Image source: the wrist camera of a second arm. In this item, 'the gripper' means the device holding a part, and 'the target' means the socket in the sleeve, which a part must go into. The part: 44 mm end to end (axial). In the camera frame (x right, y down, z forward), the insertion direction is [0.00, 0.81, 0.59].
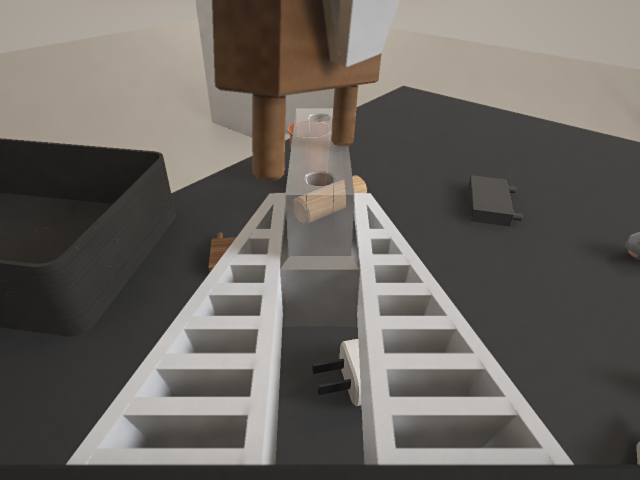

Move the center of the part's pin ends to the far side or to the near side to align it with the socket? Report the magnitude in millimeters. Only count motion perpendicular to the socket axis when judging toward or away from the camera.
Far side, 13.4 mm
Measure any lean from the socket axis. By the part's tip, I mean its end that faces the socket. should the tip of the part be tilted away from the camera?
yes
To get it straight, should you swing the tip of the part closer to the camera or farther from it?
farther
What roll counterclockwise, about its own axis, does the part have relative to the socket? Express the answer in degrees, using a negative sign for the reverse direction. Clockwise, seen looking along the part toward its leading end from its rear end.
-24.0
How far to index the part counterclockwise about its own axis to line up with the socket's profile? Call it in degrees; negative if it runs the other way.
+24.0
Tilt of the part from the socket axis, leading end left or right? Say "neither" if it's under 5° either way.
neither
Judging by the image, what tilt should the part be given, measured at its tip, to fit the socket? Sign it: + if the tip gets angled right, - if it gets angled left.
3.6°
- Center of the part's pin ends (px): x=311, y=158
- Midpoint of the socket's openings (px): x=320, y=143
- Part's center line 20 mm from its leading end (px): x=318, y=16
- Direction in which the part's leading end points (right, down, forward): [-0.06, 0.91, 0.40]
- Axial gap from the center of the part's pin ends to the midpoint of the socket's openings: 3.5 mm
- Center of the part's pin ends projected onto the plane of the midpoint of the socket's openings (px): x=311, y=178
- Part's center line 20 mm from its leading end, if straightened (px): x=309, y=18
